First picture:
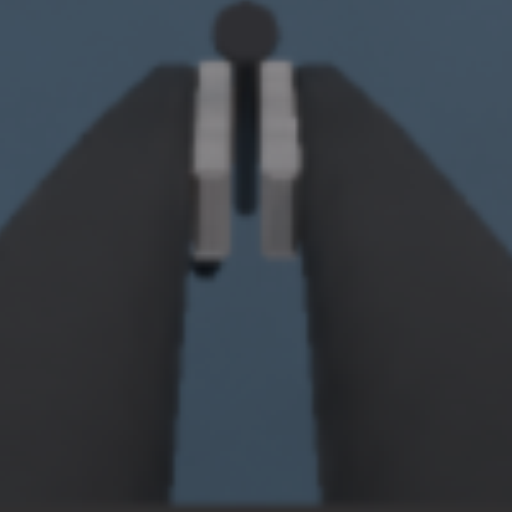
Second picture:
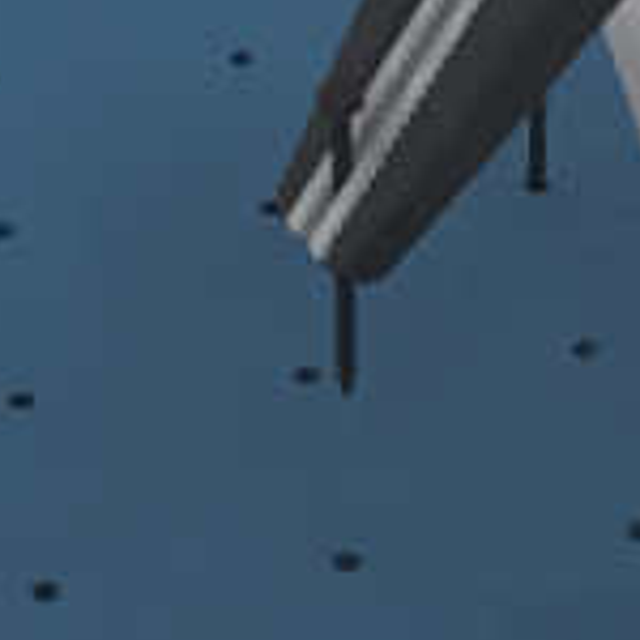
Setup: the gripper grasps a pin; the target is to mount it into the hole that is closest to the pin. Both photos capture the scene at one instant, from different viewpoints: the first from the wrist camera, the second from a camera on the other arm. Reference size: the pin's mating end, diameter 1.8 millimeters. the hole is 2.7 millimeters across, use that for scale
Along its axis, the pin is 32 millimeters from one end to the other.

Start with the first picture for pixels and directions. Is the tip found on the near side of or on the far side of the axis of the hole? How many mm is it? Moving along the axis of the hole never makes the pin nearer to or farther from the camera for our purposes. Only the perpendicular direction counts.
Near side, 2.1 mm
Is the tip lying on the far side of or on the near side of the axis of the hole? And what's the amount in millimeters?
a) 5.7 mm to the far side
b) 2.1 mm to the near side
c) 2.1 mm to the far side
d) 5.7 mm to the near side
b
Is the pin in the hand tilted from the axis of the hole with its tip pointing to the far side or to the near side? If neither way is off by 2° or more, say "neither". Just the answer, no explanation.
neither
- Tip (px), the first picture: [245, 216]
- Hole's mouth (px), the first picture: [205, 262]
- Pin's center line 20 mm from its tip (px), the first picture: [245, 108]
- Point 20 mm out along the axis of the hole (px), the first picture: [201, 170]
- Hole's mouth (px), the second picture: [347, 561]
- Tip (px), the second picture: [346, 398]
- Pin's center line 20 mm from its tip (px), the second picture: [343, 213]
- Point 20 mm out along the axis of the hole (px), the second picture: [343, 389]
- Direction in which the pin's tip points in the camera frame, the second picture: [-0.02, 0.68, 0.73]
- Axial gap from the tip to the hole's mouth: 15.9 mm
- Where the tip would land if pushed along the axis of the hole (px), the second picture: [349, 533]
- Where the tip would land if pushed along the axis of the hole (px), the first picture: [245, 286]
